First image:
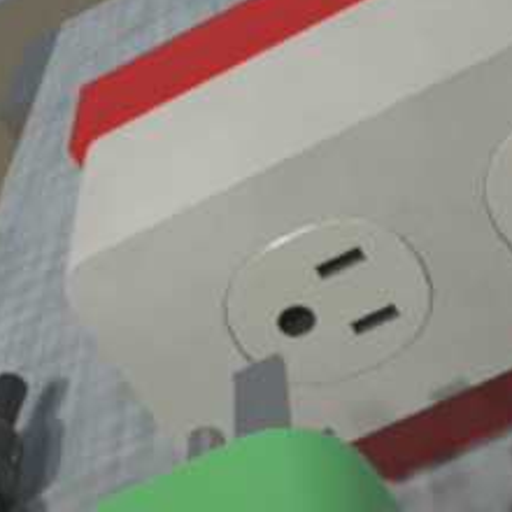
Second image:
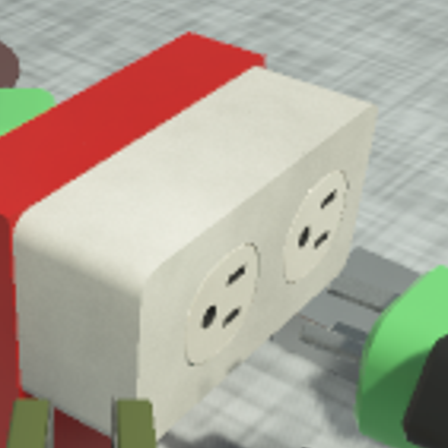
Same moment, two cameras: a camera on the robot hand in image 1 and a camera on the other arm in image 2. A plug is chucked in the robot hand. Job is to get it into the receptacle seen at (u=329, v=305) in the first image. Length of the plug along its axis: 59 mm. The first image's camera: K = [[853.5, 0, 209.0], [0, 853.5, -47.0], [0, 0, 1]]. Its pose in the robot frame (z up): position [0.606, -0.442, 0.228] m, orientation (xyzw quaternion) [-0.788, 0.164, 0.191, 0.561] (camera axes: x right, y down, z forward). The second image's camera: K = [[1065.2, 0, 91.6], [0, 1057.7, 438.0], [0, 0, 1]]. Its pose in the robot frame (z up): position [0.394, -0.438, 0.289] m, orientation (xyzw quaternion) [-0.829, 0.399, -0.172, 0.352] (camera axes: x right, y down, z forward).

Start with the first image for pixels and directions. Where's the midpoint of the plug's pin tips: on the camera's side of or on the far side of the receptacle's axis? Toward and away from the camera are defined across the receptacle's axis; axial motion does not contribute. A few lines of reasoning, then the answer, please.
The first image: tip at (248, 419), receptacle at (329, 305)
The second image: tip at (319, 318), receptacle at (222, 305)
Let g be the gap along the axis, d the offset away from the first image's camera, and s the offset to the right in the first image
s ≈ -13.8 mm
In the first image it looks 10.3 mm out along the axis: 0.67 g + 0.74 d + 0.05 s = 10.3
In the second image it looks -6.1 mm across the axis (down is positive): 0.93 d - 0.36 s = -6.1
Solving: g = 29.5 mm, d = -11.9 mm
Final answer: Camera's side
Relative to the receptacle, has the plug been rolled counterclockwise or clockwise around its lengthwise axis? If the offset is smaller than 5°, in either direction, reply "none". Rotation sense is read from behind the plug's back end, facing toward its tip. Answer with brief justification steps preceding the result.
Across its tip, its midline runs from (190, 445) to (307, 392)
Matched to the receptacle, that would run from (189, 444) to (308, 393)
So it's rolled about 1° counterclockwise
Final answer: none
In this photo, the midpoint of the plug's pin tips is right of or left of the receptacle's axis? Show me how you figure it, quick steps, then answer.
Tip at (248, 419), receptacle at (329, 305)
Gap along the axis ≈ 29.6 mm
Pushed straight in, it lands at (231, 259)
Its miss has a component of 88.1 px left
Scale that way ≈ 6.37 px/mm
Offset = 88.1 / 6.37 = 13.8 mm
Final answer: Left
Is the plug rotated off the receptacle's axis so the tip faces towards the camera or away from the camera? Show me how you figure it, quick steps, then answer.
Tip at (248, 419)
10 mm back along its center line: (250, 491)
If it were straight, that would be at (256, 494)
The difference has a component of 3.7 px towards the camera
At about 6.74 px/mm, that's 3.7 / 6.74 = 0.5 mm
Its back end leans asin(0.5 / 10) = 3° that way, so its tip points away from the camera
Final answer: Away
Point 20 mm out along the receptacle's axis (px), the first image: (355, 409)
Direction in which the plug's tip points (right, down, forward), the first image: [0.02, -0.27, 0.96]
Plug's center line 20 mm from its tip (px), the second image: (402, 350)
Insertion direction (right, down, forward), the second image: [-0.78, -0.43, 0.45]
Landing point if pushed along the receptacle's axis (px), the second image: (206, 269)
